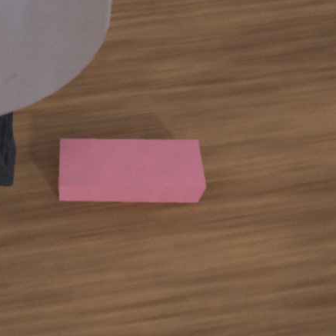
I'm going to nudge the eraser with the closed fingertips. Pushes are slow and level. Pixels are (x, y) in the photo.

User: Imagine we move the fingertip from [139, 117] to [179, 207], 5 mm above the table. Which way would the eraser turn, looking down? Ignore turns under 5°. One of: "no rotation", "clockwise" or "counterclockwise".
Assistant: clockwise
